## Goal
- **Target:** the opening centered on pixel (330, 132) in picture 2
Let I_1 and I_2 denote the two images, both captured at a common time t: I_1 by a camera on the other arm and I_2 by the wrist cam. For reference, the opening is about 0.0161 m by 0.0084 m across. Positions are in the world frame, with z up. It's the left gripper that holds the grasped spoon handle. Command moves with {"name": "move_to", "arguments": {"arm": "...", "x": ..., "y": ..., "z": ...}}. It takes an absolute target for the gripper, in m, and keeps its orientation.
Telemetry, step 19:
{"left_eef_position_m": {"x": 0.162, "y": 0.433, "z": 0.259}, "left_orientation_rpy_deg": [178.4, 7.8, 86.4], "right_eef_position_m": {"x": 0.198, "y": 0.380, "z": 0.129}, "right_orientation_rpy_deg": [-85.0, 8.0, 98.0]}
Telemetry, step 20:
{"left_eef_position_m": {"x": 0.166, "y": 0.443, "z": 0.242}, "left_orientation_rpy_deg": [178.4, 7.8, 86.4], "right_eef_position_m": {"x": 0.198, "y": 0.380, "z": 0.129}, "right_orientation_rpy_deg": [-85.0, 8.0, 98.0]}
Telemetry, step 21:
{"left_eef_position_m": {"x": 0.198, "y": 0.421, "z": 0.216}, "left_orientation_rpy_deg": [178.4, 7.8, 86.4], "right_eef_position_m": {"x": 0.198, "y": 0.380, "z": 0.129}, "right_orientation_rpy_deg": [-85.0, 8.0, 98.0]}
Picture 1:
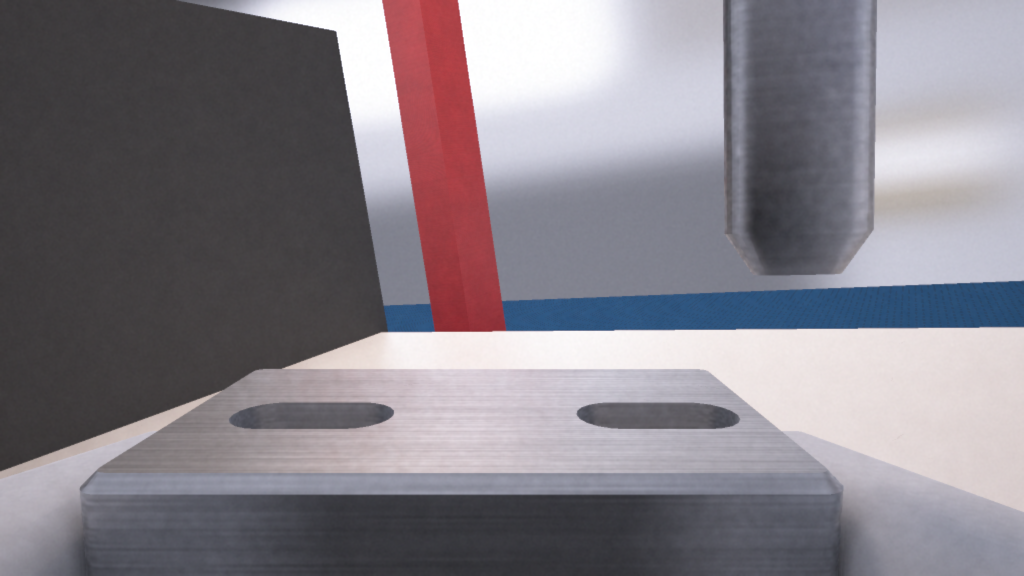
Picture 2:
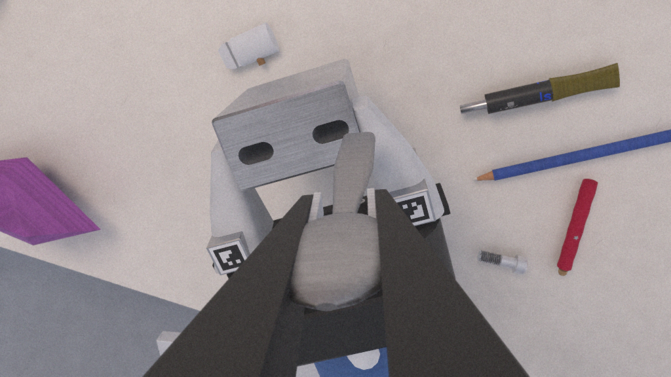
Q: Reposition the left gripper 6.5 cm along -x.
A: {"name": "move_to", "arguments": {"arm": "left", "x": 0.133, "y": 0.421, "z": 0.216}}
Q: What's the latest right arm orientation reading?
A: [-85.0, 8.0, 98.0]
